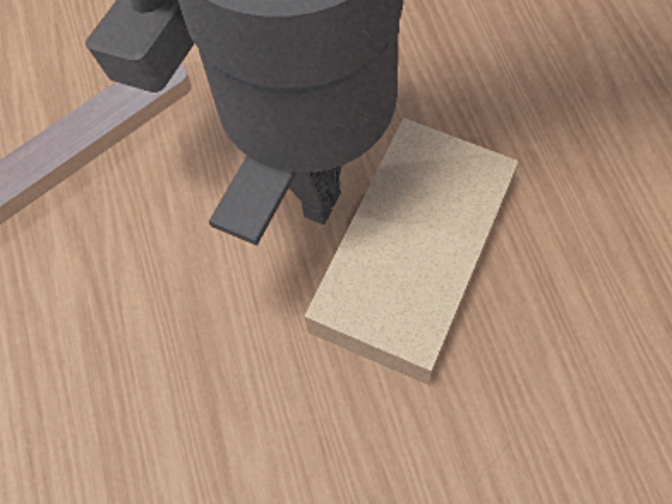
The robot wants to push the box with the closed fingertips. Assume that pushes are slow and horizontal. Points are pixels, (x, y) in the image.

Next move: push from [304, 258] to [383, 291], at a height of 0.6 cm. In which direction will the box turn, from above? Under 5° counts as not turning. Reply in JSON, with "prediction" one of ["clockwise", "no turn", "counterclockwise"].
{"prediction": "counterclockwise"}
